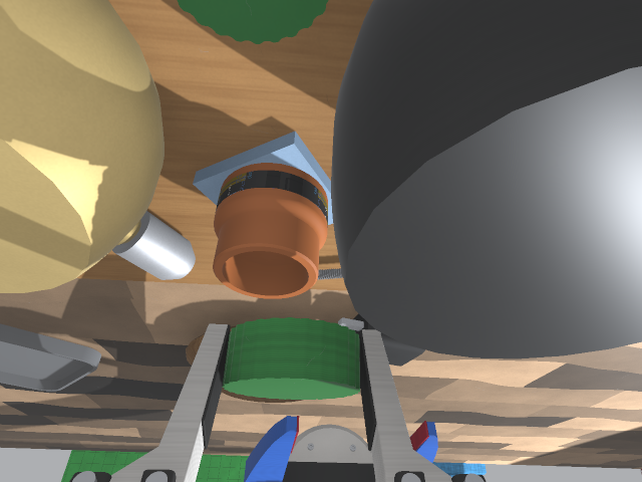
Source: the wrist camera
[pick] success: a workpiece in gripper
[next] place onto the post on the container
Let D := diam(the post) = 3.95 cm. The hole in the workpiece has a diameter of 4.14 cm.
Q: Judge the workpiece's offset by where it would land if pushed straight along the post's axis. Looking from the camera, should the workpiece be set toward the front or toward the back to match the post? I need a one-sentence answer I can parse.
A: It should be set toward the front.
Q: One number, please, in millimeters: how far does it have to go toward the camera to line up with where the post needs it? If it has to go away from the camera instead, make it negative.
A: +1.2 mm
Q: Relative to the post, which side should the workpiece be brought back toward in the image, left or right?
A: Left
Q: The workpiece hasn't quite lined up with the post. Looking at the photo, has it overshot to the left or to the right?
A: It has overshot to the right.
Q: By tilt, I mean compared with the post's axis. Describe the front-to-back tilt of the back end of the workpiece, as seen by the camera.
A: Leaning away from the camera
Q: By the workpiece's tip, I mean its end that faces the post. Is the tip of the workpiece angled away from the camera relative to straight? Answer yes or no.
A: no
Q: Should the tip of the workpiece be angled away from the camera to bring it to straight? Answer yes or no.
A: yes
